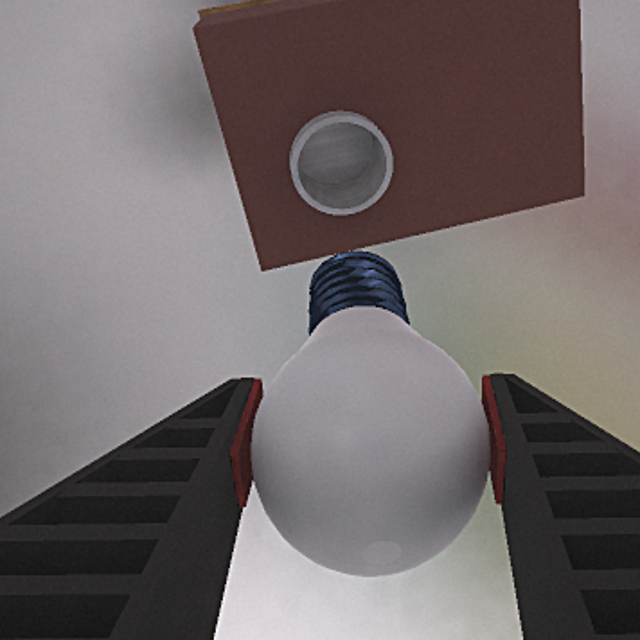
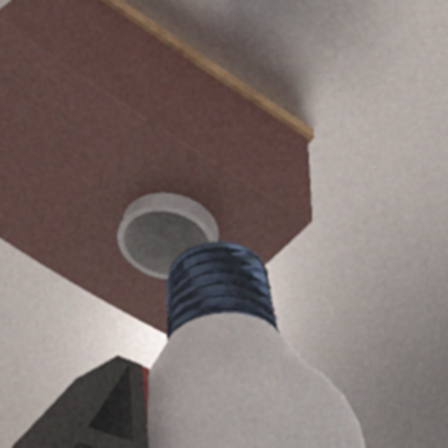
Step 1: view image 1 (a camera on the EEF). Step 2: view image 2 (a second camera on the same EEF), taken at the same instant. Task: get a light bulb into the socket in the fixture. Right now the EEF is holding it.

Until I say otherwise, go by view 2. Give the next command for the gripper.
Tilt the light bulb's rear end 8.6° left and 3.6° to the far side, pivoting on its leading end. Move the light bulb 10.3 mm left and 13.4 mm to the far side. Then slide it straight in.
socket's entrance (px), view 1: x=342, y=166
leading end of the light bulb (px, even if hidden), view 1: x=355, y=287
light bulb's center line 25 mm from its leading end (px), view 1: x=364, y=383
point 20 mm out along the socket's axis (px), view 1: x=357, y=200
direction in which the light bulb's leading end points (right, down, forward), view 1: [-0.10, -0.53, 0.84]
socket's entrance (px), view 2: x=166, y=244
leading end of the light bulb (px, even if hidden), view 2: x=217, y=276
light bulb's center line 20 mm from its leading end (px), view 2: x=225, y=367
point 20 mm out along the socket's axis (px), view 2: x=147, y=315
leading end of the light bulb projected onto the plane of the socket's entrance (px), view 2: x=227, y=205
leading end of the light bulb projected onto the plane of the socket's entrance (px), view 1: x=341, y=244
